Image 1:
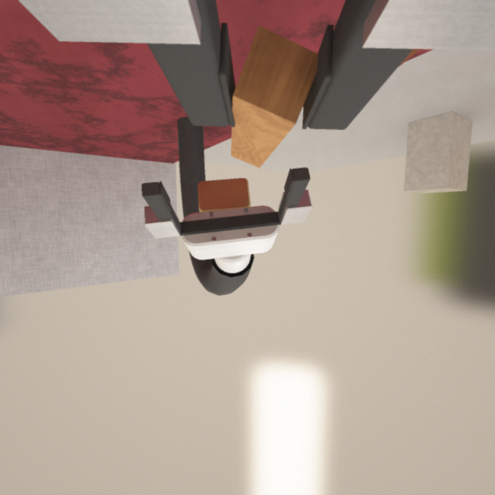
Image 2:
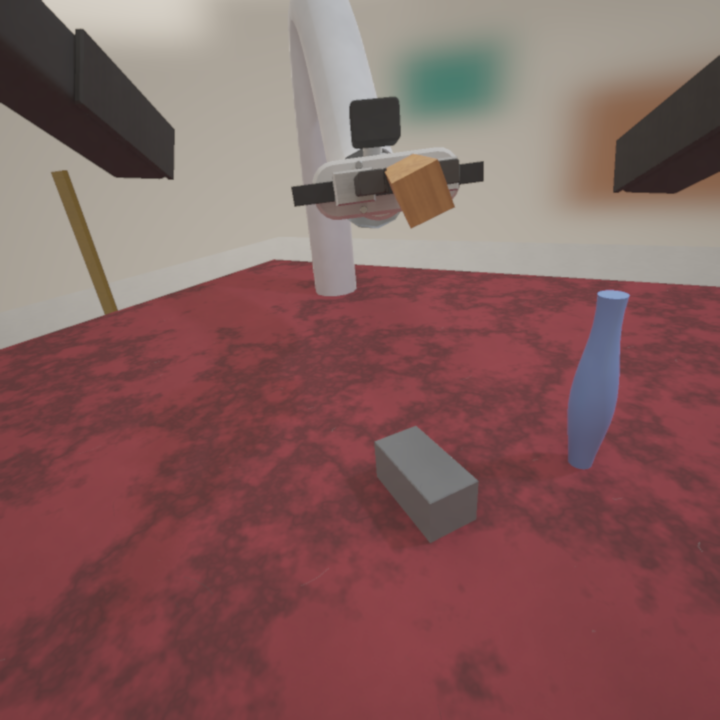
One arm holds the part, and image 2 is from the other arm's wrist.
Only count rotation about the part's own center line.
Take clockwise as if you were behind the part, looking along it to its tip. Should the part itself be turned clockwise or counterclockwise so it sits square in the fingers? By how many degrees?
Counterclockwise, 19.6 degrees
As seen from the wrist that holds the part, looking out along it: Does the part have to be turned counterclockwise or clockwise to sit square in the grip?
Counterclockwise
